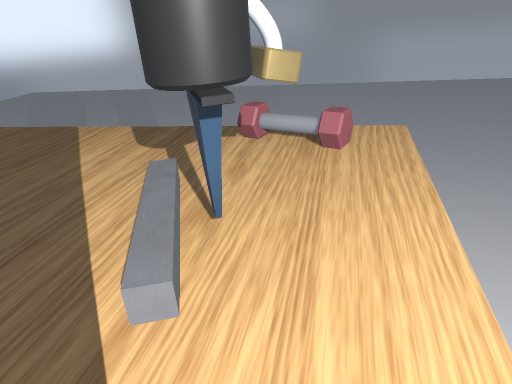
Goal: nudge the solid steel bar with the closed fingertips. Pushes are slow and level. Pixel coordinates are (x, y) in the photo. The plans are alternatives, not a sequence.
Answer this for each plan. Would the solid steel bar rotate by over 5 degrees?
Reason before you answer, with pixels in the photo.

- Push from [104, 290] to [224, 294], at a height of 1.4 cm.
Center of mass: [160, 216]
Looking along the push, its line passes 9.7 cm right of the center of mass.
Pushing on the right turns it counterclockwise.
Answer: Yes

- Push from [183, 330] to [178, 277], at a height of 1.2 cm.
Center of mass: [160, 216]
Looking along the push, its line passes 1.0 cm right of the center of mass.
The fingertip meets that side 31° from head-on, so it slides along it, and the force ends up near the center of mass.
Answer: No
